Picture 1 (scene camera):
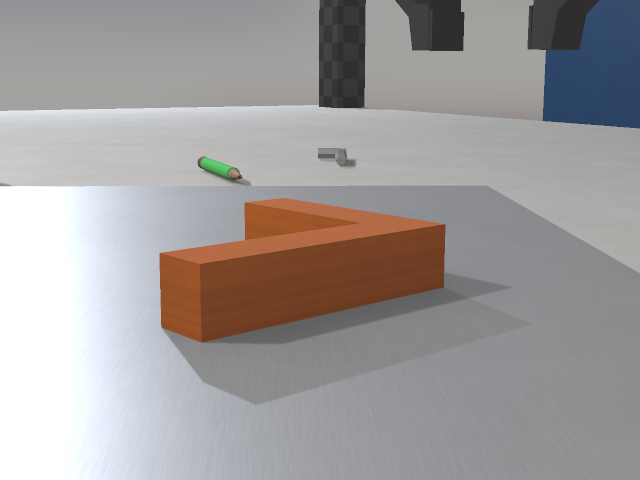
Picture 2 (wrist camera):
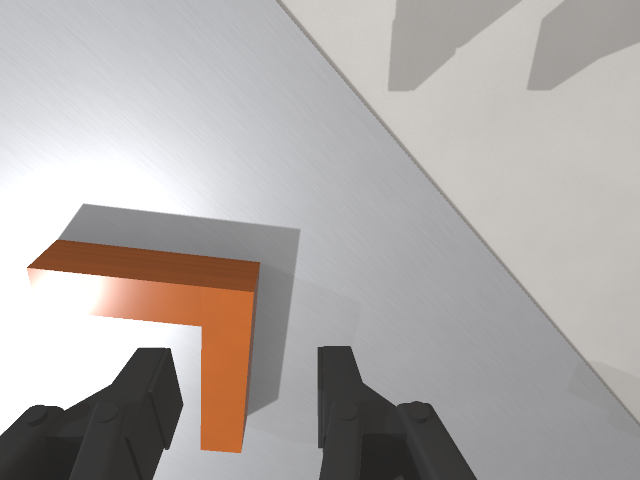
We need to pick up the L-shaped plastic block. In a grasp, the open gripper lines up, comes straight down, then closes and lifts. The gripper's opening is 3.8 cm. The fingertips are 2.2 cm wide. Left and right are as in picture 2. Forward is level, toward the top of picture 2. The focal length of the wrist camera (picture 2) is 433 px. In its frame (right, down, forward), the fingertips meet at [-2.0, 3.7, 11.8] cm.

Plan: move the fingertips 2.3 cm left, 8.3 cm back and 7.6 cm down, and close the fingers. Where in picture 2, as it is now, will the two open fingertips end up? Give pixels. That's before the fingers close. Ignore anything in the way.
[199, 379] and [273, 379]

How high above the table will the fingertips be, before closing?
0.9 cm

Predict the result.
It's held firmly, and lifts cleanly.

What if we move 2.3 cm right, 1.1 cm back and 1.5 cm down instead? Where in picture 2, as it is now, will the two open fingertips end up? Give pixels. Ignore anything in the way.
[270, 364] and [390, 363]
